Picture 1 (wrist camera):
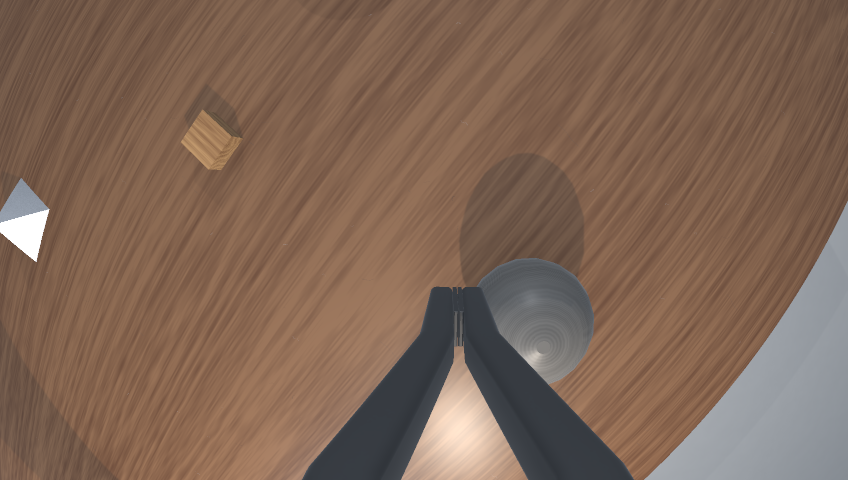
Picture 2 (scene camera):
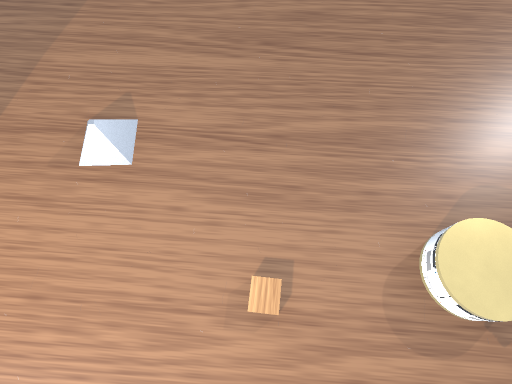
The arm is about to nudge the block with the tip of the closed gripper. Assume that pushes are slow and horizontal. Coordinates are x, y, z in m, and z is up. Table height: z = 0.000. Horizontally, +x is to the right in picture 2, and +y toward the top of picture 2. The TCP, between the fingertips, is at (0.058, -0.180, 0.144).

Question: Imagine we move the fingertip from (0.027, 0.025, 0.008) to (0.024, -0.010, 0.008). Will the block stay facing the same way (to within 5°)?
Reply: Yes.
